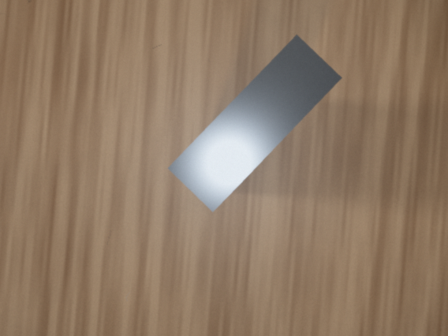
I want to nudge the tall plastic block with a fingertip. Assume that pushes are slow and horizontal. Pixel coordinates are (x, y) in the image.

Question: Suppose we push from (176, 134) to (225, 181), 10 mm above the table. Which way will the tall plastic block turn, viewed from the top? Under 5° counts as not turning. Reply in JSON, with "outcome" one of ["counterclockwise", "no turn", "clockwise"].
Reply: {"outcome": "counterclockwise"}
